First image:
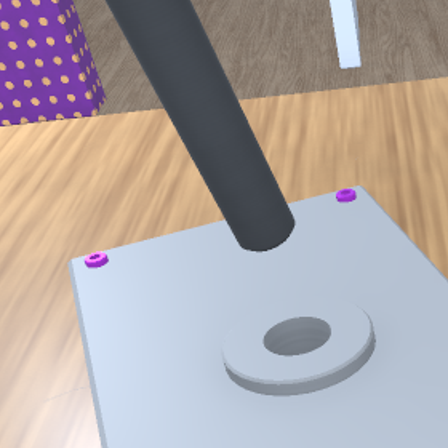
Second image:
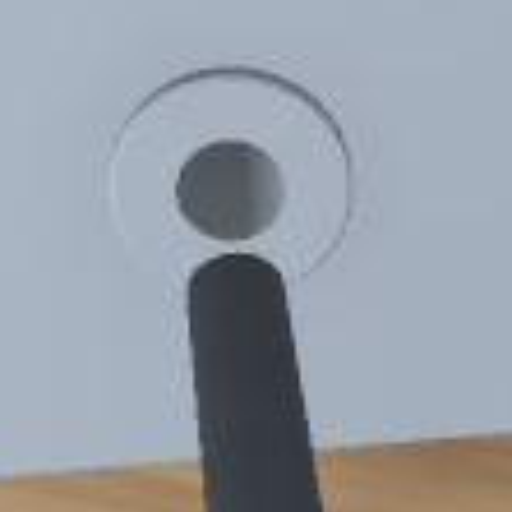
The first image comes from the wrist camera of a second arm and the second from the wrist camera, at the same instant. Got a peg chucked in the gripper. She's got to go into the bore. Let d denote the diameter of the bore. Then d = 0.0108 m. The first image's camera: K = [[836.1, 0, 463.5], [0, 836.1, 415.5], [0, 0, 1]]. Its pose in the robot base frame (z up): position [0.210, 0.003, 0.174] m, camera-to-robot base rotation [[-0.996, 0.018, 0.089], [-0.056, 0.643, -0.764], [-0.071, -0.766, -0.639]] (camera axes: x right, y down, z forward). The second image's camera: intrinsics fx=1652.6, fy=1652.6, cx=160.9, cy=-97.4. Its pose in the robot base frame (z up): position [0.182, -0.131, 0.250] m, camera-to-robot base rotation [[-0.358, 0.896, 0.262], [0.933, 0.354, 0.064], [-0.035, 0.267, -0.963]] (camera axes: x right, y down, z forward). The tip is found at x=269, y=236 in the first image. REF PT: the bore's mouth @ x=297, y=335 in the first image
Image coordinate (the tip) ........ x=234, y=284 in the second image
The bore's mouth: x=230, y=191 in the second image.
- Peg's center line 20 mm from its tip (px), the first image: x=204, y=110
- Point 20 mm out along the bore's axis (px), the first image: x=269, y=219
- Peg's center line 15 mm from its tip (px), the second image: x=250, y=409
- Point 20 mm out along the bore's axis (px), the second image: x=231, y=291
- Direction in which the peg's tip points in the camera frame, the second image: [-0.05, -0.46, 0.89]
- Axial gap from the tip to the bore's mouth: 17.6 mm
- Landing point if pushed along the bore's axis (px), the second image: x=233, y=196
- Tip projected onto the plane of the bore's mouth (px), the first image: x=293, y=337
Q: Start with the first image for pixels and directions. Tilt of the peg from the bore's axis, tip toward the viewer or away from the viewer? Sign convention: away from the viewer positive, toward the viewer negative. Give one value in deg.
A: 5
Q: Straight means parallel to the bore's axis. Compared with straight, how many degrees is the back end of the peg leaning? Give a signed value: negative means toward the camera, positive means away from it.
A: -5°
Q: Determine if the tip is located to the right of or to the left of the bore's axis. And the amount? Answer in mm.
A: 0.6 mm left
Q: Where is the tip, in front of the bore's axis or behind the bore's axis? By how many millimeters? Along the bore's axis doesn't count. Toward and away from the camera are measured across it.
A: 0.3 mm in front
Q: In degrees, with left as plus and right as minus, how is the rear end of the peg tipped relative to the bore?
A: +12°
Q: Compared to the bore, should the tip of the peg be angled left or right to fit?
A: Left.
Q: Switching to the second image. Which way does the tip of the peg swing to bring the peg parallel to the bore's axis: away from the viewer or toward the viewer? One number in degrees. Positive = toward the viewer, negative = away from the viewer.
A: -12
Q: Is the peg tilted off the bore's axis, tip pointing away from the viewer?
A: No
